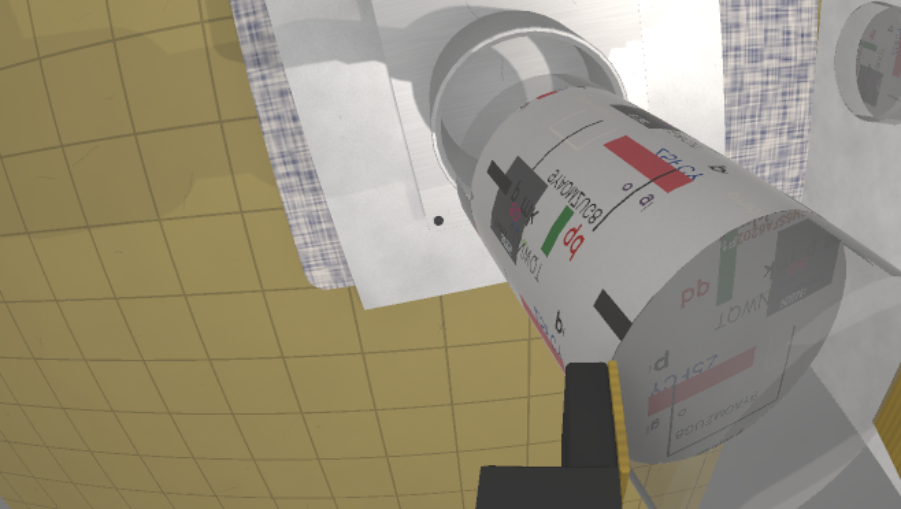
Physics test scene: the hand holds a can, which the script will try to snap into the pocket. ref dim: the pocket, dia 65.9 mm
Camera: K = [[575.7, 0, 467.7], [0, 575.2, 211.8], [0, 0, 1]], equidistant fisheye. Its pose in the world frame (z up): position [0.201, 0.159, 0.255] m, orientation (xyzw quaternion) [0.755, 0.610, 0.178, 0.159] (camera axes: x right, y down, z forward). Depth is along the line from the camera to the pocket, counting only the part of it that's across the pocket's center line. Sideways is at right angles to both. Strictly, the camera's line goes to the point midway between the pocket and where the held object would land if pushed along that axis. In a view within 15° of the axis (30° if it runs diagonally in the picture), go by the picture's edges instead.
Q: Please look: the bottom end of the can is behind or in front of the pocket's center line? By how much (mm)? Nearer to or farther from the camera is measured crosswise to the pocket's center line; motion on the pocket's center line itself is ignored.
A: Behind, 5.0 mm
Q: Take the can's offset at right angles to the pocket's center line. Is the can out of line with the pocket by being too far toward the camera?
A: No
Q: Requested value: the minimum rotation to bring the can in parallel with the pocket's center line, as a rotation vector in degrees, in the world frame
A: [11, -2, 0]
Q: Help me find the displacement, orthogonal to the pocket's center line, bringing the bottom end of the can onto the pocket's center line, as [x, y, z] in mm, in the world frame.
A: [-5.4, 0.6, 0.0]
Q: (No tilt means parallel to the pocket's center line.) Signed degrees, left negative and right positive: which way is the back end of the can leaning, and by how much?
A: +10°
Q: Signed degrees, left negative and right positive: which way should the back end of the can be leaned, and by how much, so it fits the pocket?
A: -10°
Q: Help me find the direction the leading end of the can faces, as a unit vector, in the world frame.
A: [-0.03, -0.20, -0.98]
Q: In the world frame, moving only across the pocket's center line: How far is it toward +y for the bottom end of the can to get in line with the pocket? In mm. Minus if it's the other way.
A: 0.6
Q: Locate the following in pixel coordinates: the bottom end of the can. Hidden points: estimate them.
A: [545, 164]
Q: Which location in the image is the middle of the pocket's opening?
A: [533, 127]
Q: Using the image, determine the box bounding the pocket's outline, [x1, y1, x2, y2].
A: [441, 37, 621, 209]
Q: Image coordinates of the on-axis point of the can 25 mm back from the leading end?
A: [578, 195]
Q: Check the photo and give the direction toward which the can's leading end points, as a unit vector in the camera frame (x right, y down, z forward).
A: [-0.27, -0.44, 0.86]
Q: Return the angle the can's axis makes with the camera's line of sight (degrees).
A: 32 degrees
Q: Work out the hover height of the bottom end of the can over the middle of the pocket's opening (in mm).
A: 20.9 mm
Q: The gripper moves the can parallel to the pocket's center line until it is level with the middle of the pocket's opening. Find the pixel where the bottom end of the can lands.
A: [534, 142]
